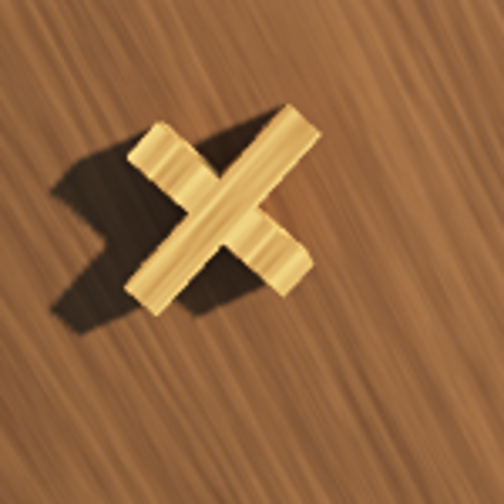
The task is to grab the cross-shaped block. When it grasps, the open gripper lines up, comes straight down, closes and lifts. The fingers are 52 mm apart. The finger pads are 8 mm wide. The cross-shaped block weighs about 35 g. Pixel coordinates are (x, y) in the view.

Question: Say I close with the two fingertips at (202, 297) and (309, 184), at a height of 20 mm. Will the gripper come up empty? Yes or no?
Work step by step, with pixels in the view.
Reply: Way in: clear.
The fingers overlap it by 11 mm from their tips.
Width at the pads: 14 mm
Once gripped, the pads press on it head-on.
Weight: about 35 g
Center of mass: (222, 206), 16 mm horizontally from the middle of where it's gripped
The pads can hold that.
Answer: No
